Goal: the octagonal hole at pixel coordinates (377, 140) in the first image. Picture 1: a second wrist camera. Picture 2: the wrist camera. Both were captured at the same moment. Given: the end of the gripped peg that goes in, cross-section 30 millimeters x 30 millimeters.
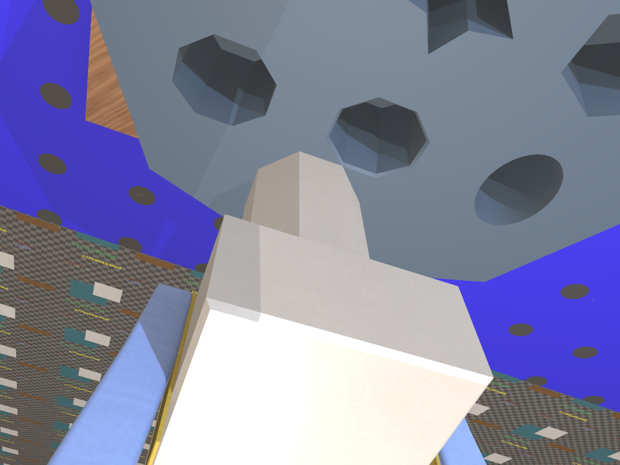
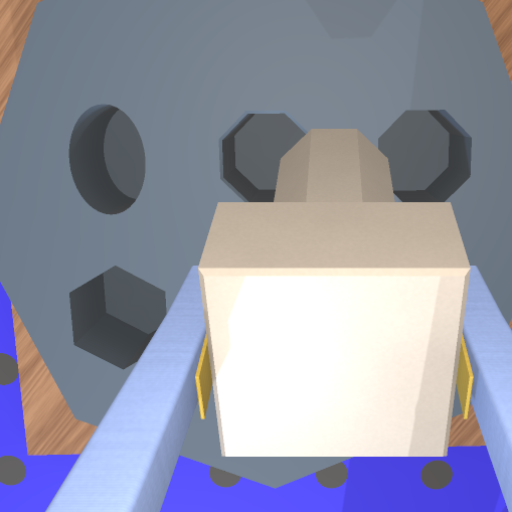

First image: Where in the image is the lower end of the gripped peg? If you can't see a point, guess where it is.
[301, 203]
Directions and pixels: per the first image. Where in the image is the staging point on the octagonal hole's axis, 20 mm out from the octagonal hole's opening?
[373, 181]
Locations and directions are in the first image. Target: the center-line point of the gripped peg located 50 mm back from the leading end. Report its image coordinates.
[302, 315]
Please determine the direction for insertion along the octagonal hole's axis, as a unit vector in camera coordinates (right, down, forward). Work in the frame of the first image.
[0.14, -0.75, 0.65]
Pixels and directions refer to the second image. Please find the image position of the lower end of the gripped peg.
[334, 177]
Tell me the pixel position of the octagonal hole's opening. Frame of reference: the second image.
[267, 158]
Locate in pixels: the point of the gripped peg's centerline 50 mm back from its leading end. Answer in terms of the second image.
[334, 275]
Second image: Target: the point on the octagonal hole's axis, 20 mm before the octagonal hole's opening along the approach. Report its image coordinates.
[263, 163]
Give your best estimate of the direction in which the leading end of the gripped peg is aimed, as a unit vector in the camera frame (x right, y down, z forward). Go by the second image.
[0.00, -0.53, 0.85]
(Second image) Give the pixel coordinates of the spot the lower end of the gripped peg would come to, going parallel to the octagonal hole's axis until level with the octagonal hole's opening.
[330, 165]
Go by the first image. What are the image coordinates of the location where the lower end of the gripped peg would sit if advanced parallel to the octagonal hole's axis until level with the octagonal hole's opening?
[320, 113]
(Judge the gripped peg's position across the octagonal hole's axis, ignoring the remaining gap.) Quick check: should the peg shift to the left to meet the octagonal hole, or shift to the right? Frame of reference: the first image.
It should shift to the right.
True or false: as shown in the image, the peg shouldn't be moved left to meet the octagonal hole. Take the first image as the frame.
True
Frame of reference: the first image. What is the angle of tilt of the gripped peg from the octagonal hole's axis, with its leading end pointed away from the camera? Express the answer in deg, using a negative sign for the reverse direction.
19
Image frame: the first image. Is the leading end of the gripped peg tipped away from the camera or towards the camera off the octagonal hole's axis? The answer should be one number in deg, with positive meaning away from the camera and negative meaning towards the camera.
19
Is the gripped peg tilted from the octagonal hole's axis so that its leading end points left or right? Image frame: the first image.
left
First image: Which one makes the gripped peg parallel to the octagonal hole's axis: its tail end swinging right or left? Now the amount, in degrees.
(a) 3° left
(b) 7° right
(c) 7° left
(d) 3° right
c
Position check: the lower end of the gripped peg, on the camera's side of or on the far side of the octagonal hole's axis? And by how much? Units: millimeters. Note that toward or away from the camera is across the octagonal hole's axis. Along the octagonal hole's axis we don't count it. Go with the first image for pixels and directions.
camera's side, 8.1 mm
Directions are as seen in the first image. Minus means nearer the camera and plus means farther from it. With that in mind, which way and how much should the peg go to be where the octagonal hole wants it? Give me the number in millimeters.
+8.1 mm
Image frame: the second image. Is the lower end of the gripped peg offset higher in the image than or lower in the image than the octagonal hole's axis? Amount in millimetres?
lower, 2.2 mm
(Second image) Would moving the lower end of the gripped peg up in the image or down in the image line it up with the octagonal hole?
up
